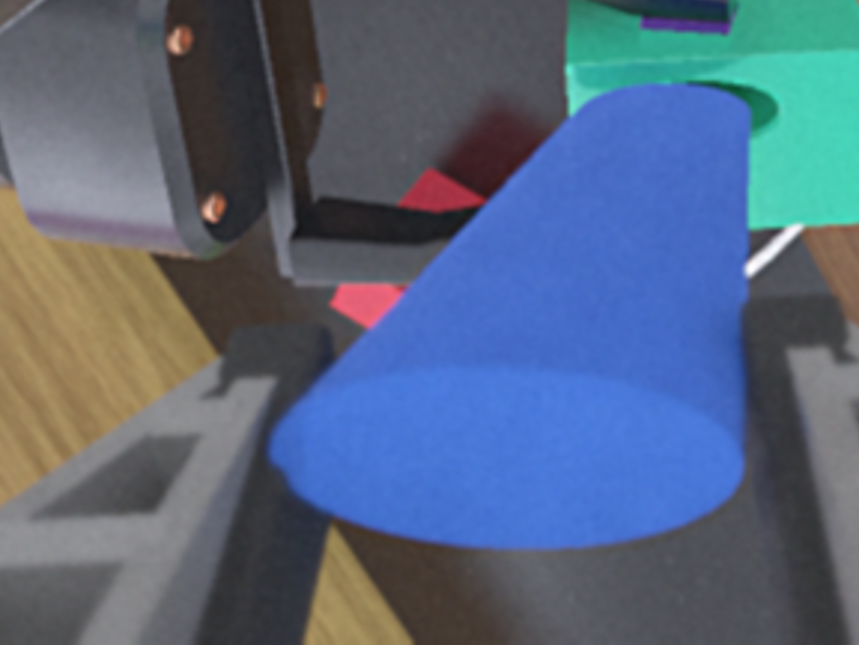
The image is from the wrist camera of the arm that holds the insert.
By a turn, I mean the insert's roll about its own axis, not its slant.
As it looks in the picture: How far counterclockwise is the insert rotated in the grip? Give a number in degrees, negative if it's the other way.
-1

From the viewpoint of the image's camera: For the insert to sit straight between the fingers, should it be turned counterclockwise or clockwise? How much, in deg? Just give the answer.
Counterclockwise, 1°
